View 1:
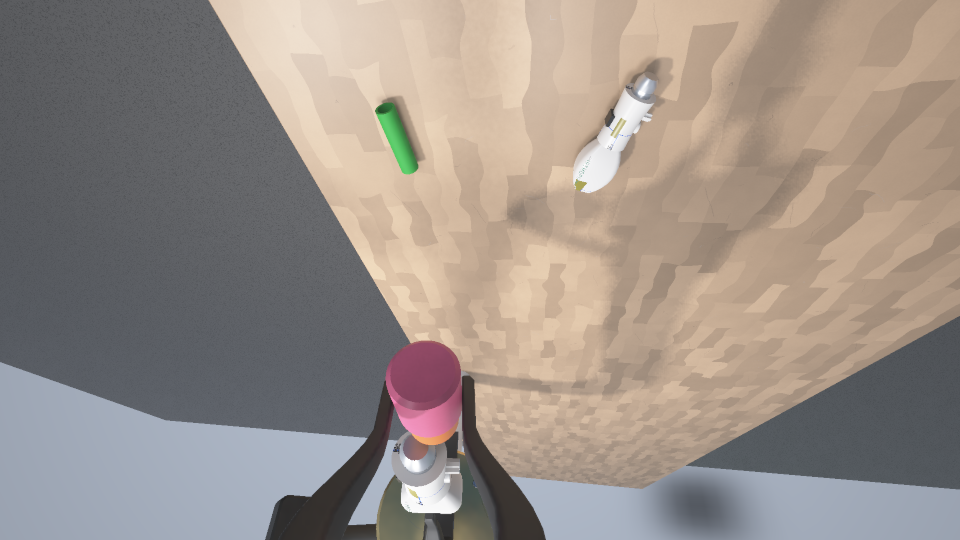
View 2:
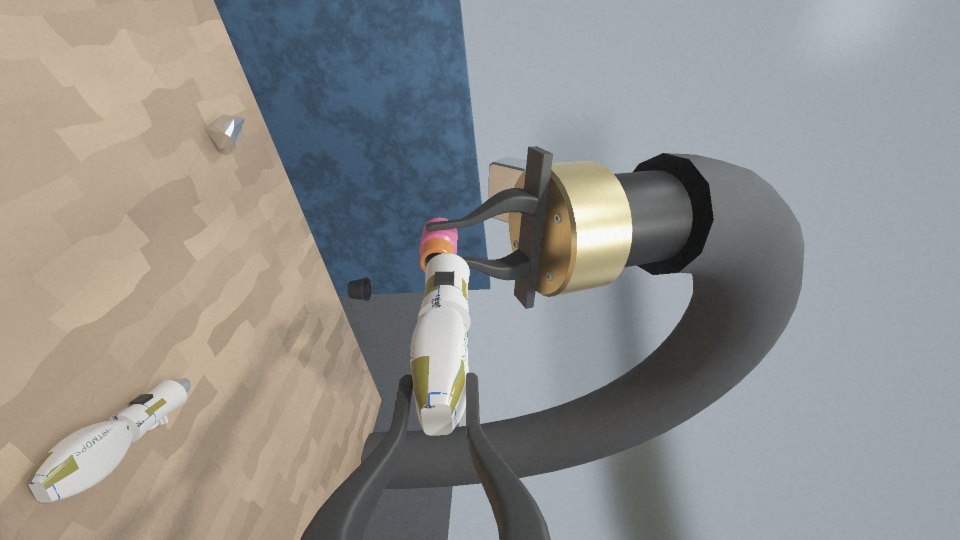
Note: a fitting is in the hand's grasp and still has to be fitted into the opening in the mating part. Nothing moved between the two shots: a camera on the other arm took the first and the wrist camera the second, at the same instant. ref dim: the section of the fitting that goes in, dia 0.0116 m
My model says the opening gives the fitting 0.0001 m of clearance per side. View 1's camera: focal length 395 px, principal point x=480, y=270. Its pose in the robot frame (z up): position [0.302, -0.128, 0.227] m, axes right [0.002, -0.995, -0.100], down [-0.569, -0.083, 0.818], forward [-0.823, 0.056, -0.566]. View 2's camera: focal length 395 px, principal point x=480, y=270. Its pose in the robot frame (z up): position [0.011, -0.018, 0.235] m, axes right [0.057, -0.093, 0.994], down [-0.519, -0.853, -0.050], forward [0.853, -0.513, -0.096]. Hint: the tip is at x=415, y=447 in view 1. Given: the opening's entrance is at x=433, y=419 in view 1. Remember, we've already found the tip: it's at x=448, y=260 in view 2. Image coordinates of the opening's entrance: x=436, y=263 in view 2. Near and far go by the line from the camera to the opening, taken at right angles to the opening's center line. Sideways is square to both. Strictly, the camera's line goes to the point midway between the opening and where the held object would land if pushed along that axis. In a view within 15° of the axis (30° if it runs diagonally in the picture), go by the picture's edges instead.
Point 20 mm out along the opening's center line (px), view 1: x=438, y=438
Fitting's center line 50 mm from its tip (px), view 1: x=429, y=482
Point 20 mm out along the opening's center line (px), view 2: x=433, y=286
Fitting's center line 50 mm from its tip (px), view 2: x=443, y=332
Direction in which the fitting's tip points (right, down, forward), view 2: [-0.03, -0.51, 0.86]
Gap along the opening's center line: 8.3 mm
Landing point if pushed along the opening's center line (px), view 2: x=448, y=252
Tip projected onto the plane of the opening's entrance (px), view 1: x=412, y=439

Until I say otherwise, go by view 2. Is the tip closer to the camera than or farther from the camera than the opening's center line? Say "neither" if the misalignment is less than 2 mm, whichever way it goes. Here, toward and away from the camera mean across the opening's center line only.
Closer

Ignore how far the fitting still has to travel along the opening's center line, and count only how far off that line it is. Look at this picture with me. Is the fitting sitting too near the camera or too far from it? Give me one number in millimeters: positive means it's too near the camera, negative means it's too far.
+6.7 mm

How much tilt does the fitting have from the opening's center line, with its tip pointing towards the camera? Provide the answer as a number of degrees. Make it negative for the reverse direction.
0.0

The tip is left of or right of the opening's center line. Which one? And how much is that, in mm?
Right, 5.3 mm

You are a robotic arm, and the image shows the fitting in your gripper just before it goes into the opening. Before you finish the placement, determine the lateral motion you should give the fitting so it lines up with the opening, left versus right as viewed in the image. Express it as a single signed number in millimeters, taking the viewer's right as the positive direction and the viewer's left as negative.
-5.3 mm
